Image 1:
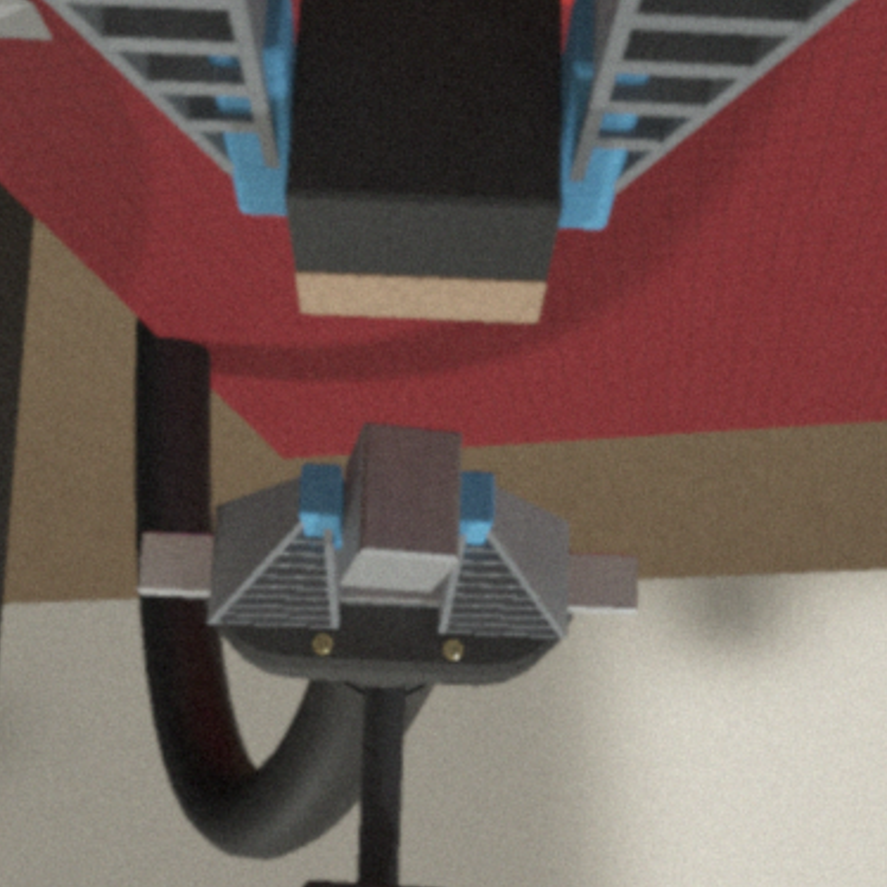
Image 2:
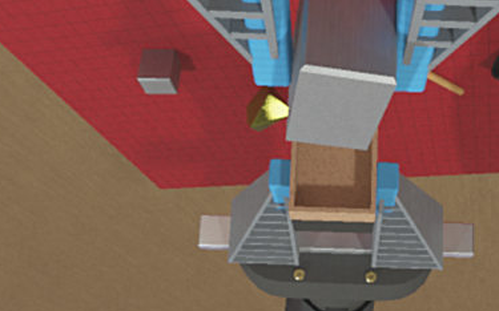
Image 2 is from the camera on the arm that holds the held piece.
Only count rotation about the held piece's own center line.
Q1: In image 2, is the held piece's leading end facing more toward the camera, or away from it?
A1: Away
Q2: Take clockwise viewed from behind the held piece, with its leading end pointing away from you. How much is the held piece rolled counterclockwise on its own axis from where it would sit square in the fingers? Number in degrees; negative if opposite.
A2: 0
